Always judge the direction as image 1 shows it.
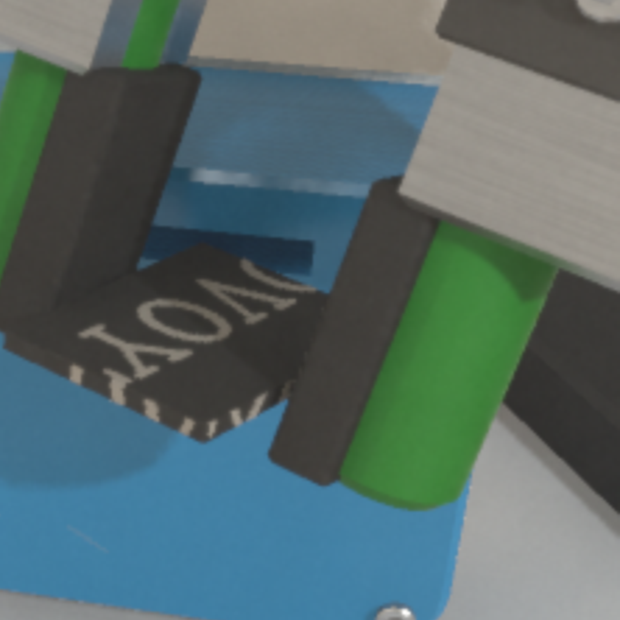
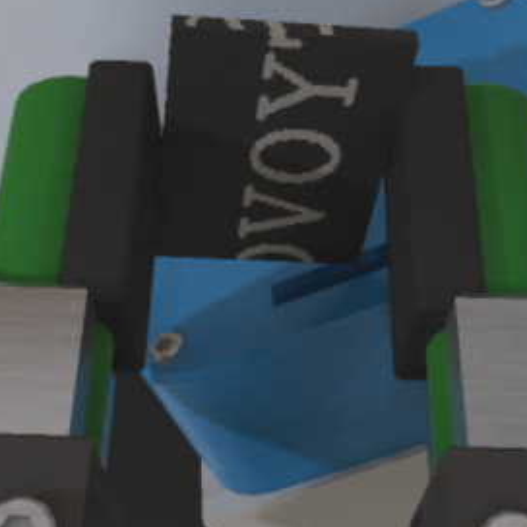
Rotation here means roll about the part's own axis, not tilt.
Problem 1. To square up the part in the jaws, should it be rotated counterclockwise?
no
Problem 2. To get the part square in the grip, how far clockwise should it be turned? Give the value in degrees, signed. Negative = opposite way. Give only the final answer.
5
